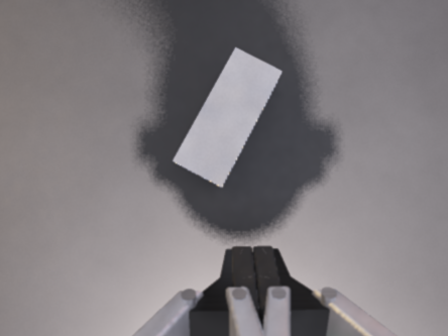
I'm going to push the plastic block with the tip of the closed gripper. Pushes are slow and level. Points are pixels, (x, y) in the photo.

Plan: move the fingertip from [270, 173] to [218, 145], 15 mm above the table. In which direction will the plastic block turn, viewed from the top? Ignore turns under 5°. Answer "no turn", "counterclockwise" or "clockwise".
clockwise
